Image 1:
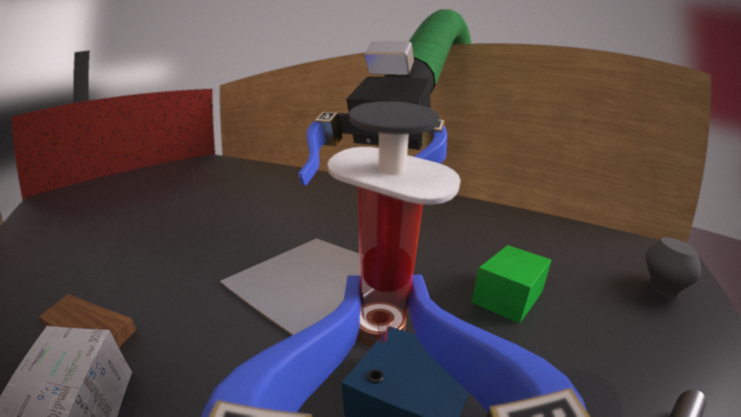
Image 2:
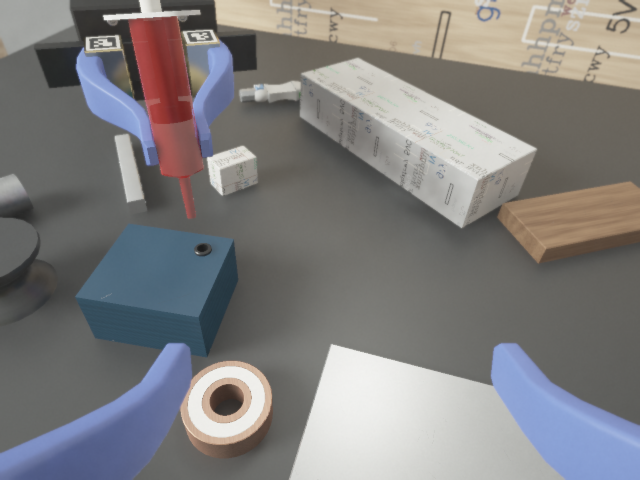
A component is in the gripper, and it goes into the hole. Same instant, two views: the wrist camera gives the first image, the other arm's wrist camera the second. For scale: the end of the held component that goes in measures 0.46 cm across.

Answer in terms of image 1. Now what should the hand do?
Swing the component's back end 17.0 degrees away from the camera, pivoting on its tip. Shift the component 2 mm left and 3 mm towards the camera. Then guide it straight in.

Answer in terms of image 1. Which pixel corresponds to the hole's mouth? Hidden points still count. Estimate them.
[375, 375]

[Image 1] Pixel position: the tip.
[381, 339]

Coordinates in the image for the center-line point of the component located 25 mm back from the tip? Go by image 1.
[384, 306]

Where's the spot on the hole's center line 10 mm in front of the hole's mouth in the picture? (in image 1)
[375, 361]

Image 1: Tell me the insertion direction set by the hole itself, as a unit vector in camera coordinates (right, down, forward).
[-0.01, 0.95, 0.31]

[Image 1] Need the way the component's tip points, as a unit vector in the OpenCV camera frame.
[-0.01, 0.82, 0.57]

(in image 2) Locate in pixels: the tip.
[191, 217]

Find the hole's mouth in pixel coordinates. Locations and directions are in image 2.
[202, 248]

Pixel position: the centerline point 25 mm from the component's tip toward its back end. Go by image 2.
[181, 163]

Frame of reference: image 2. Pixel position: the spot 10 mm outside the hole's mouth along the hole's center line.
[199, 232]

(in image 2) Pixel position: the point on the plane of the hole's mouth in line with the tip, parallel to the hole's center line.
[198, 252]

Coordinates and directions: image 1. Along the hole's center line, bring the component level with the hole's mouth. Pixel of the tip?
[380, 371]
